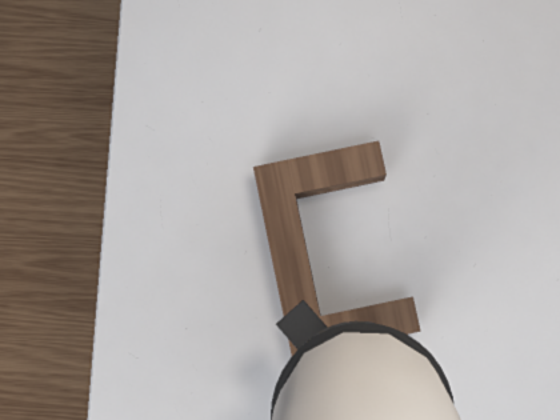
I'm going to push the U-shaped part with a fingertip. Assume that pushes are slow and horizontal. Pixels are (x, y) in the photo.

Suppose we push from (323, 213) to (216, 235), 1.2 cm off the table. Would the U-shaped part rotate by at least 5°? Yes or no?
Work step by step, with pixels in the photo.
In the photo, it goes mostly left.
The center of mass is at (321, 253).
The push's line passes above the center of mass.
Pushing left, above the center of mass, turns it counterclockwise.
Answer: Yes
